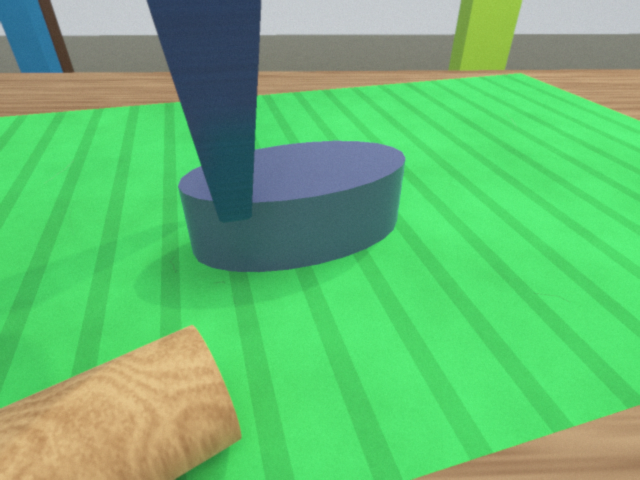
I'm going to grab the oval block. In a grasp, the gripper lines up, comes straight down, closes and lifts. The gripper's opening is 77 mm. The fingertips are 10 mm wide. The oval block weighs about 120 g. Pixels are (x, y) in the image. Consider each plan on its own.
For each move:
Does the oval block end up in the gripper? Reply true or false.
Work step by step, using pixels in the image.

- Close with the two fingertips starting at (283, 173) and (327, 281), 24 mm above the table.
Way in: a finger hits the oval block at (273, 156).
Answer: false

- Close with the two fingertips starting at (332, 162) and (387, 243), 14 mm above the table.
Way in: clear.
The fingers overlap it by 20 mm from their tips.
Width at the pads: 45 mm
Once gripped, the pads press on it about 10° from head-on.
Weight: about 120 g
Center of mass: (299, 201), 28 mm horizontally from the middle of where it's gripped
The pads can hold that.
Answer: true
